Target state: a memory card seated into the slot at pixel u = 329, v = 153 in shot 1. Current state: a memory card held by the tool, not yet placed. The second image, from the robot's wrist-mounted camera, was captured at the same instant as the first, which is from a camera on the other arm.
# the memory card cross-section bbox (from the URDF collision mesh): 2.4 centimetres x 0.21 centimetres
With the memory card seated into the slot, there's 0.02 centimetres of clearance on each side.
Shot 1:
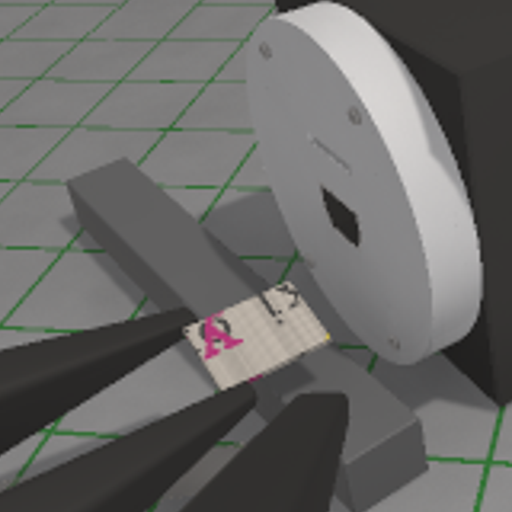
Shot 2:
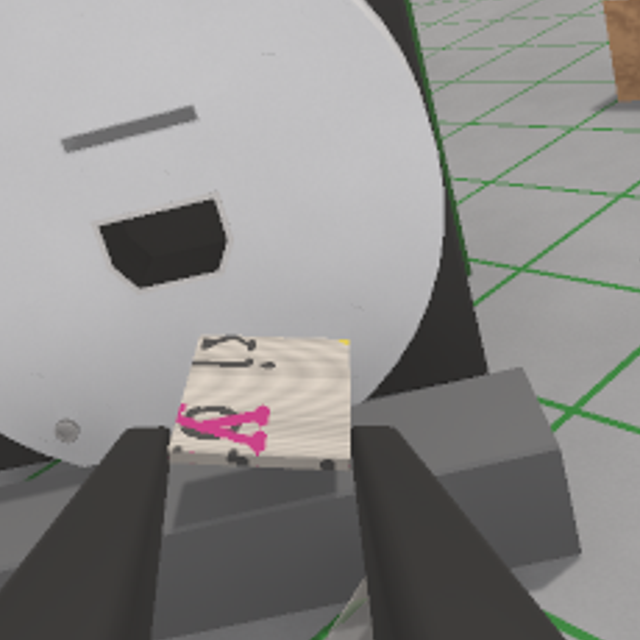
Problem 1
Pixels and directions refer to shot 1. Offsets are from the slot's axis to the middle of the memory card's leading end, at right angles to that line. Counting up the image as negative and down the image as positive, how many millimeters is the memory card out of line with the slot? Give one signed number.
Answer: +39 mm
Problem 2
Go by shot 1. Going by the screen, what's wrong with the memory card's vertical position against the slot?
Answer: It's low
